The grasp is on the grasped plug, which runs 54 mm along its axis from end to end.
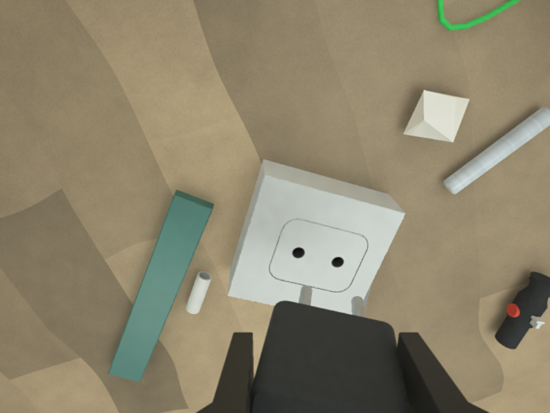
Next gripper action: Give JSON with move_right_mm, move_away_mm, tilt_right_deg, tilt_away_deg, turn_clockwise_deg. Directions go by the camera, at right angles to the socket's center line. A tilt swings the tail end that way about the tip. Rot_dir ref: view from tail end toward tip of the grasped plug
{"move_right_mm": -0.9, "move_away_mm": 2.9, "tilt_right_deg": 11, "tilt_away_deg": 6, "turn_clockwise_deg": 9}

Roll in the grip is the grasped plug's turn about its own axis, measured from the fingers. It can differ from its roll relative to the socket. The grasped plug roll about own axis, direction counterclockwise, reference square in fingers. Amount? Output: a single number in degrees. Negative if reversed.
-8

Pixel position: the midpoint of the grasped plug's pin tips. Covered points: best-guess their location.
[331, 294]

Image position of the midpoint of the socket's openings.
[318, 257]

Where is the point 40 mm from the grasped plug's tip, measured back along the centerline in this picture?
[328, 381]

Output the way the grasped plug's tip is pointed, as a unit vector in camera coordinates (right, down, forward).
[0.17, -0.37, 0.92]

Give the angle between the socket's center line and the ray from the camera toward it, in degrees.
33 deg

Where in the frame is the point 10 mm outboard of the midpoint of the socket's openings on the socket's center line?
[322, 270]

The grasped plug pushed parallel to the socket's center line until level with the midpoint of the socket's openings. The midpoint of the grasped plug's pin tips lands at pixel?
[318, 251]
